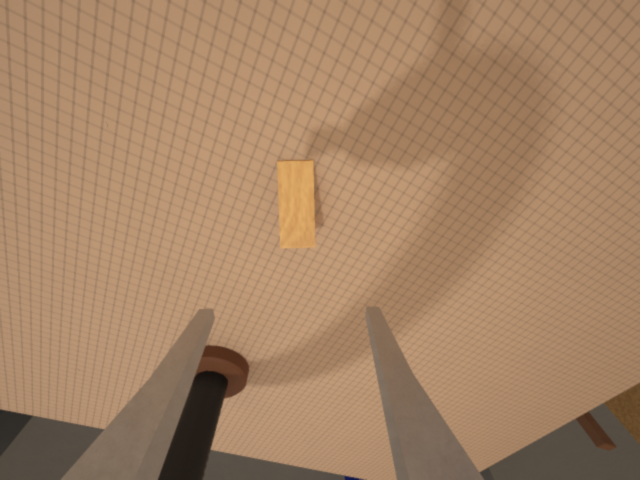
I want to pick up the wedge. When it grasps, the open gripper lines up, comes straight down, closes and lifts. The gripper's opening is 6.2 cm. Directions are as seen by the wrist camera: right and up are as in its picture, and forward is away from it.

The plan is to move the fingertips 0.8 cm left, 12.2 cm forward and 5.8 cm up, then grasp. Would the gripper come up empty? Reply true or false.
true
